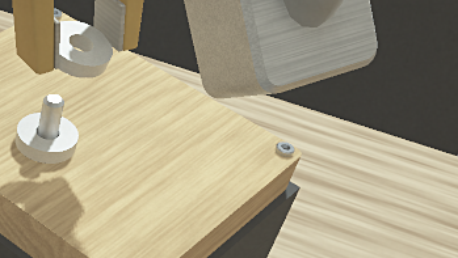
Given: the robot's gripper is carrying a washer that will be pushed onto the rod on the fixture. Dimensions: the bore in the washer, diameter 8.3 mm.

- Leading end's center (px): [75, 55]
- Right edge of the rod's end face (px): [61, 99]
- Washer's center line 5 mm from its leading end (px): [80, 43]
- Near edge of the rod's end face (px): [53, 102]
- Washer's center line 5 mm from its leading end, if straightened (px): [78, 42]
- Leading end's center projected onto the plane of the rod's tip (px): [66, 97]
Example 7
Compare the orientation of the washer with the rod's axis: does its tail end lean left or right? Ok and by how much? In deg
Right, 9°
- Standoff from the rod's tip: 16.6 mm
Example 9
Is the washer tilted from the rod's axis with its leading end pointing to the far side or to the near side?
Far side
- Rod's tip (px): [54, 98]
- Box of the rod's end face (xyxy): [47, 94, 61, 102]
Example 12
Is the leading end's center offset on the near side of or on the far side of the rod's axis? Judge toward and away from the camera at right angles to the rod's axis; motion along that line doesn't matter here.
Far side
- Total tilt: 10°
